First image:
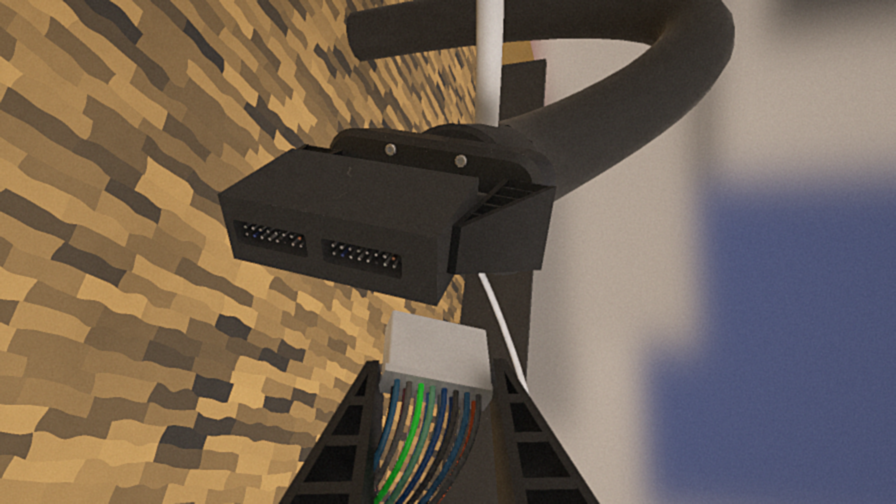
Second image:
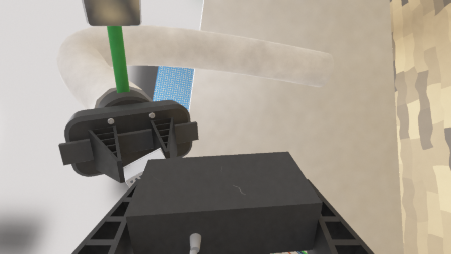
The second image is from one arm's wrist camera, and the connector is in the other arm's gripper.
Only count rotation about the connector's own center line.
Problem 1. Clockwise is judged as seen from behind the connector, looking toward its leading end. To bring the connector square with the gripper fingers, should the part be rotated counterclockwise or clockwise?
Counterclockwise
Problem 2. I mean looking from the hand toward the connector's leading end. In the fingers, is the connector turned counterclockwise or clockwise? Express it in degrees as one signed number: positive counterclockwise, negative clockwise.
-19
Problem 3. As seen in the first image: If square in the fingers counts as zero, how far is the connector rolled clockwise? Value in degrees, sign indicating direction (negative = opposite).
+19
